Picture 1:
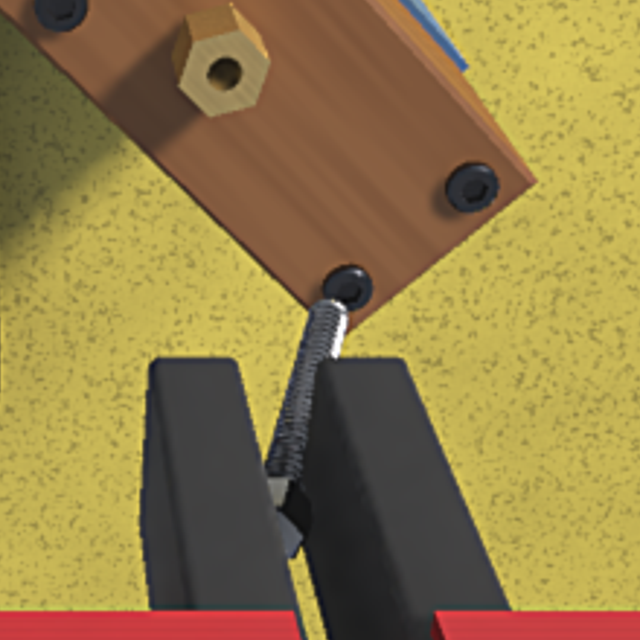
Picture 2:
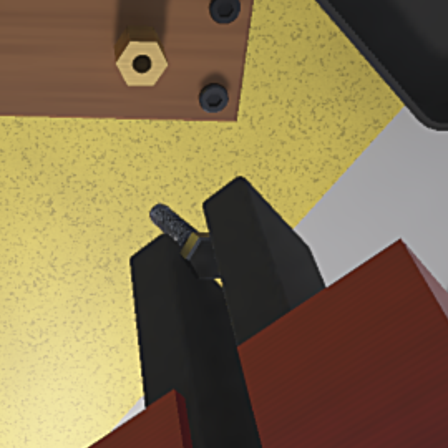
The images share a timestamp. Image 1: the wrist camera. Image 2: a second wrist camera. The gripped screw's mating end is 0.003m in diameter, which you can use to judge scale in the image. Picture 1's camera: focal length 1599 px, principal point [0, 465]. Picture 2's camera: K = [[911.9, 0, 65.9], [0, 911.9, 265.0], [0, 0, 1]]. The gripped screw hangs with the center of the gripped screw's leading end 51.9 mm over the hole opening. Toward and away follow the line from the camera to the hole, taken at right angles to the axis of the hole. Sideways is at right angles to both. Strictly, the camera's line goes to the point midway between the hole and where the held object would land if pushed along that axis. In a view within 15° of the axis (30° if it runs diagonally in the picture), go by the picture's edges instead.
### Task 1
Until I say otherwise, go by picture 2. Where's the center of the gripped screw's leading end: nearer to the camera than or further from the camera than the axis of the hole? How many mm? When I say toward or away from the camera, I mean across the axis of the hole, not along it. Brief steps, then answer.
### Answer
Picture 2: tip at [159, 213], hole at [142, 64]
Picture 1: tip at [329, 314], hole at [224, 74]
Let g be the gap along the axis, d the offset away from picture 2's camera, and s the offset to the right in picture 2
s ≈ -1.4 mm
In picture 2 it looks 19.6 mm out along the axis: 0.36 g + 0.93 d + 0.01 s = 19.6
In picture 1 it looks 19.1 mm out along the axis: 0.36 g - 0.56 d - 0.75 s = 19.1
Solving: g = 51.8 mm, d = 1.0 mm
Answer: 1.0 mm further
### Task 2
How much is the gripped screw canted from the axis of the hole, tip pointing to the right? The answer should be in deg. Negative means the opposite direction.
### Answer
-11
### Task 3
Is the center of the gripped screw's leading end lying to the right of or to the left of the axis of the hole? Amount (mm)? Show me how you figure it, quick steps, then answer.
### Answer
Tip at [159, 213], hole at [142, 64]
Gap along the axis ≈ 51.9 mm
Pushed straight in, it lands at [135, 69]
Its miss has a component of 7.8 px to the left
Scale that way ≈ 5.58 px/mm
Offset = 7.8 / 5.58 = 1.4 mm
Answer: 1.4 mm left
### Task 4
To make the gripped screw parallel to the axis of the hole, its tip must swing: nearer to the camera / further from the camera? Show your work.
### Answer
Tip at [159, 213]
20 mm back along its center line: [199, 249]
If it were straight, that would be at [174, 300]
The difference has a component of 40.9 px nearer to the camera
At about 7.25 px/mm, that's 40.9 / 7.25 = 5.6 mm
Its back end leans asin(5.6 / 20) = 16° that way, so its tip points further from the camera
Answer: nearer
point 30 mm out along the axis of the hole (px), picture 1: [265, 194]
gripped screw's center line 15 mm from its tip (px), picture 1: [293, 441]
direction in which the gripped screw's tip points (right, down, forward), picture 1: [0.31, -0.64, 0.71]
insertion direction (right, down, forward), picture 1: [0.00, -0.55, 0.84]
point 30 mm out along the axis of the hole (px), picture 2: [155, 135]
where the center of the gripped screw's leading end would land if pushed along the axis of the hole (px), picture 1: [240, 74]
